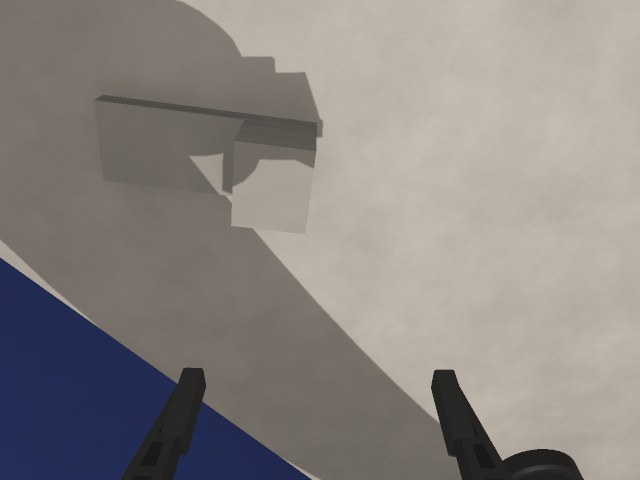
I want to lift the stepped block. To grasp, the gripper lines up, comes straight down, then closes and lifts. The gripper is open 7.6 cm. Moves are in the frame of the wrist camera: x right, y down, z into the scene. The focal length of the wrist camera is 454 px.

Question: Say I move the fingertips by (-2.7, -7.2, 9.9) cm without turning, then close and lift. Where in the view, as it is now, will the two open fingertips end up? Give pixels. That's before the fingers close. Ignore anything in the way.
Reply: (202, 192) and (339, 193)

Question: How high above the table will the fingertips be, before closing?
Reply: 5.9 cm

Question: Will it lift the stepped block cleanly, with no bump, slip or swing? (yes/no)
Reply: no
